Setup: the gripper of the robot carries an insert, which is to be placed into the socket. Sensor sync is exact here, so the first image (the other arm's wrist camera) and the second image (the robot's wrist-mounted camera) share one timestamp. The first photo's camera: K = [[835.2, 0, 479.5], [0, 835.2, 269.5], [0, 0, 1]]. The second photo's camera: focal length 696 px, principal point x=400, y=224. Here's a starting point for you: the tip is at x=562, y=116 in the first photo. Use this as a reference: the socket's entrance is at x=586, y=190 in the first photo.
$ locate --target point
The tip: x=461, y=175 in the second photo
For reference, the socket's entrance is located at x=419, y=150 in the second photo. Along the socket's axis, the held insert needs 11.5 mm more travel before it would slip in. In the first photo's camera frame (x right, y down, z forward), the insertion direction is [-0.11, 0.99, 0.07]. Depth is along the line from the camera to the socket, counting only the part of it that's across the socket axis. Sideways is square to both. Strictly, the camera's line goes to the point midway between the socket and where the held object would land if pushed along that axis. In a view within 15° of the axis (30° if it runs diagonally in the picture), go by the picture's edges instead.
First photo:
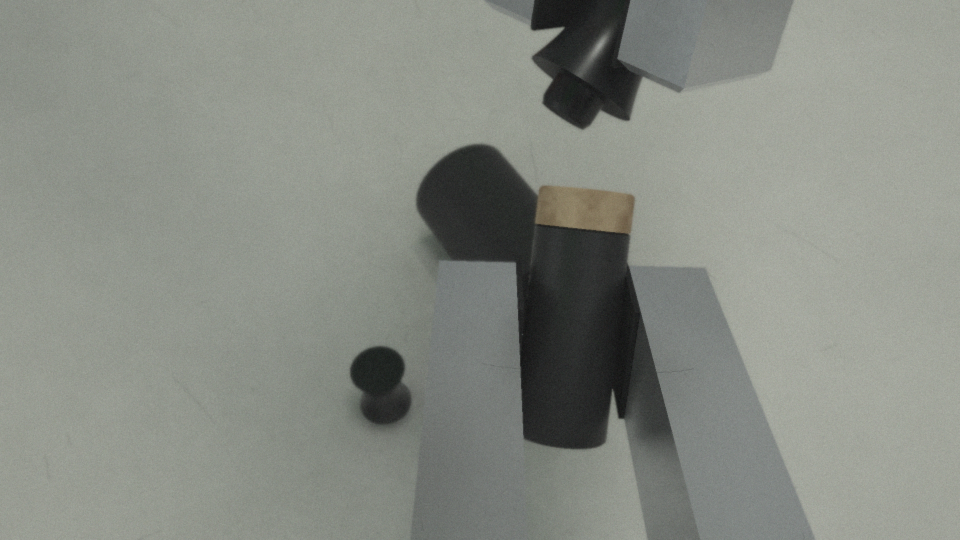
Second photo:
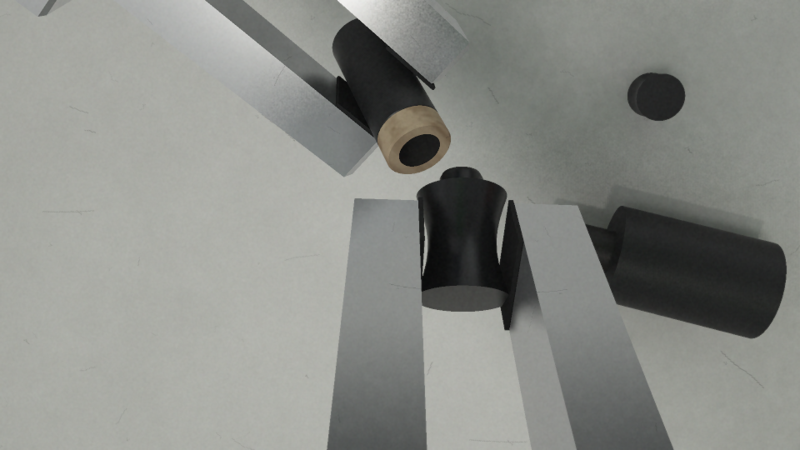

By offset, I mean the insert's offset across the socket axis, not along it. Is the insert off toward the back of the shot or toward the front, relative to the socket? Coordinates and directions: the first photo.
Toward the back
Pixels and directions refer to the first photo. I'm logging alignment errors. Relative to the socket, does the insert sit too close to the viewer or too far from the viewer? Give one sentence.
It sits too far from the viewer.
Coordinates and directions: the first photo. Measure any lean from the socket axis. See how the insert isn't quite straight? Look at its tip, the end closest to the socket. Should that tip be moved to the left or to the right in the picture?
Right
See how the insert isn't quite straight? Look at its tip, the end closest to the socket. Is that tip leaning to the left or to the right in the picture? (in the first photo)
Left
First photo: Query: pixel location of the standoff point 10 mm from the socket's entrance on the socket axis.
x=594, y=128
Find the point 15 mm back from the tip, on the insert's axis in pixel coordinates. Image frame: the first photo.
x=614, y=36
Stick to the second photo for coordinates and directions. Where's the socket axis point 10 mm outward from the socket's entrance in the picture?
x=437, y=182
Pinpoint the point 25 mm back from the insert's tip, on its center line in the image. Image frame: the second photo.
x=462, y=289
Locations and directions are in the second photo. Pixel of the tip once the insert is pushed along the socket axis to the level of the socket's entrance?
x=440, y=138
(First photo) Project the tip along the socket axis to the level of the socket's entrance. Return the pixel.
x=555, y=187
